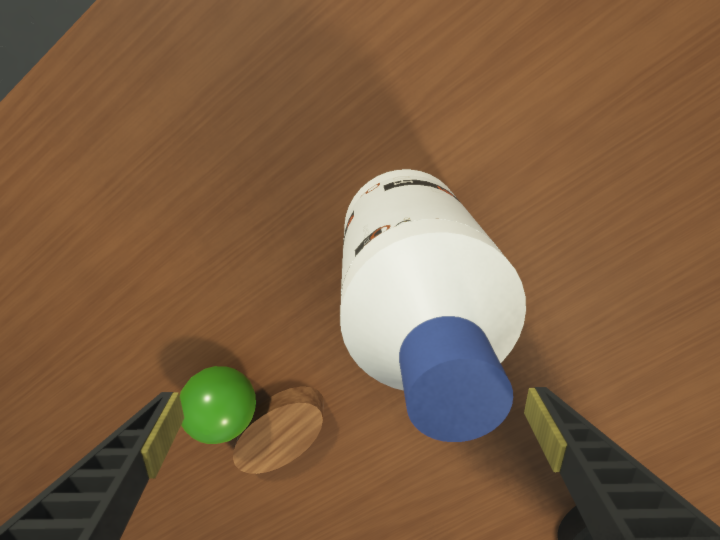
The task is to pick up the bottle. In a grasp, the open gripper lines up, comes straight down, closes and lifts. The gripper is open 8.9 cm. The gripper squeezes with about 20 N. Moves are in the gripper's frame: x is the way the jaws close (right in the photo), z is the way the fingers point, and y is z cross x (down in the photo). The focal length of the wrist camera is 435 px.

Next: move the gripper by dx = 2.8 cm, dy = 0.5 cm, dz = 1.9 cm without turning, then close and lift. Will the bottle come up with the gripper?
Yes.

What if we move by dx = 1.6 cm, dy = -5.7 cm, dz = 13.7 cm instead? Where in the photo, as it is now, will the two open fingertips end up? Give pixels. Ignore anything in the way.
(295, 118) and (475, 118)

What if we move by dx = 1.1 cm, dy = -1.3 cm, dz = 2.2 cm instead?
(239, 317) and (543, 314)

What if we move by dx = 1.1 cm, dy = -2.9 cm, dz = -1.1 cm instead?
(195, 332) and (619, 328)

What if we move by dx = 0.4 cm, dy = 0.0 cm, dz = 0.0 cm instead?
(199, 404) and (542, 399)
